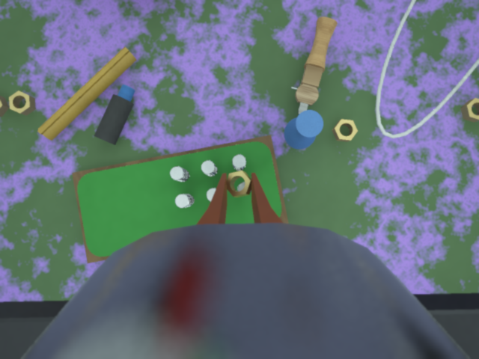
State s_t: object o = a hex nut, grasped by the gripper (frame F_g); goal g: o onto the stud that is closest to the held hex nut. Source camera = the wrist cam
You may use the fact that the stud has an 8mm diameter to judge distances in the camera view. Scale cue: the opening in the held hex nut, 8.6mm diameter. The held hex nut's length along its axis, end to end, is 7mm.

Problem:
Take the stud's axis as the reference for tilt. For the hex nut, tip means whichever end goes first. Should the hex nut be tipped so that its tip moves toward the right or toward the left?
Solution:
Its tip should move toward the left.
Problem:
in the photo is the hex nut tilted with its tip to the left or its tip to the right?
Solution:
right
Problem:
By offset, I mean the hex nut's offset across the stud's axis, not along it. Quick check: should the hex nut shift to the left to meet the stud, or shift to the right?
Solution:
It should shift to the right.
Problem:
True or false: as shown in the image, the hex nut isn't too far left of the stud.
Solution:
False
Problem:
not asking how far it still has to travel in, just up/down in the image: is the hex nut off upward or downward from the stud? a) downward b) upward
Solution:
b
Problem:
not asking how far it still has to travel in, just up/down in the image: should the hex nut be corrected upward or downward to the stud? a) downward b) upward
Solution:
a
